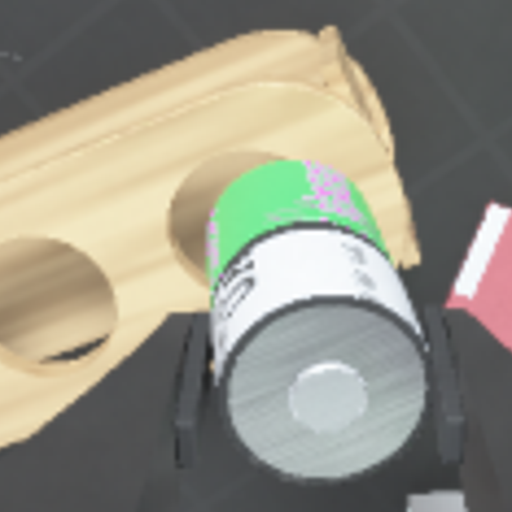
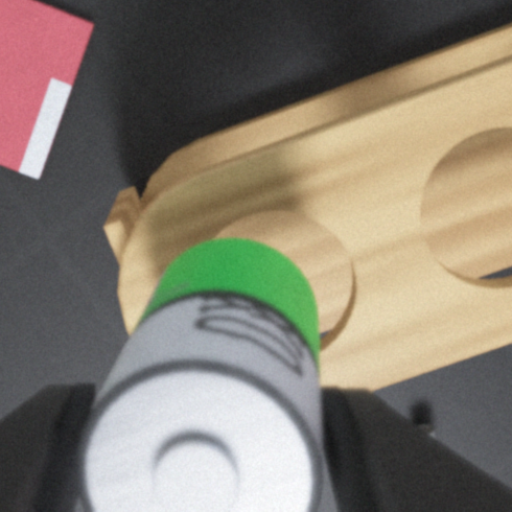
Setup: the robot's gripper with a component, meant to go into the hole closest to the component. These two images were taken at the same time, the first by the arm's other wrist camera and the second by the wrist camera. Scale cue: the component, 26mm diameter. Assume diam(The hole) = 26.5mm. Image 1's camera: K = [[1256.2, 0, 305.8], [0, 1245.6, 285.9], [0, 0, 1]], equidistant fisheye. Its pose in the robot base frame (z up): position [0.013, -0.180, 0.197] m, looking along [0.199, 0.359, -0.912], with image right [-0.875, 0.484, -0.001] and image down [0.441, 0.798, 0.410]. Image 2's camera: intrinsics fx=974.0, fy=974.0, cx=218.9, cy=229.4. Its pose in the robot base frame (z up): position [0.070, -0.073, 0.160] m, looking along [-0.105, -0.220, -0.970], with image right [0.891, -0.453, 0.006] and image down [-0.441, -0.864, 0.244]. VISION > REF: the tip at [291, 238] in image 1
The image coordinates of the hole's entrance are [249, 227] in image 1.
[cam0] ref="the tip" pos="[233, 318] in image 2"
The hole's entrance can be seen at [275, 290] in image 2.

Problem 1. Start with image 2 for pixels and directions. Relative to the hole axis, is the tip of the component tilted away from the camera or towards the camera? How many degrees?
1° away

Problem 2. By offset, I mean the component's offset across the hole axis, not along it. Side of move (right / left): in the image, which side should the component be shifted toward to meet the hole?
Right

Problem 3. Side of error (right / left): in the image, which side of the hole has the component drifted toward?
Left

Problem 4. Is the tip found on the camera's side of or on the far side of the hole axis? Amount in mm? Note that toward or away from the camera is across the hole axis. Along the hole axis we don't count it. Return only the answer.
0.7 mm to the far side

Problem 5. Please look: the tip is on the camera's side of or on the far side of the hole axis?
Far side

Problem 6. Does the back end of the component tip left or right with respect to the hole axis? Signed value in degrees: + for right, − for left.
-6

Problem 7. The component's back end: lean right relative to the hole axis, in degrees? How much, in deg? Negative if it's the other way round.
-6
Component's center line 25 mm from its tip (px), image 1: [307, 306]
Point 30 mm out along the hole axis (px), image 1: [240, 305]
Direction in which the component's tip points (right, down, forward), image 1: [-0.10, -0.41, 0.91]
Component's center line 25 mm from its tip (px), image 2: [219, 382]
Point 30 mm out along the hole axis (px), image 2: [289, 358]
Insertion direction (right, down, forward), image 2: [-0.01, -0.24, 0.97]
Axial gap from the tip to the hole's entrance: 9.4 mm
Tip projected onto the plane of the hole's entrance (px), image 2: [232, 299]
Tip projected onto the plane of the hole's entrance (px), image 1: [291, 216]

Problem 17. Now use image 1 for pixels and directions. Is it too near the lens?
Yes

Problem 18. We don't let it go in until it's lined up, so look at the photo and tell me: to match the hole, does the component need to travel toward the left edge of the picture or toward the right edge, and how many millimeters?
Toward the left edge, 6.7 mm

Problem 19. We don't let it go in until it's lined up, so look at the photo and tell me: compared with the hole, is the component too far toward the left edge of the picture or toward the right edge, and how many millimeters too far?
Toward the right edge, 6.7 mm
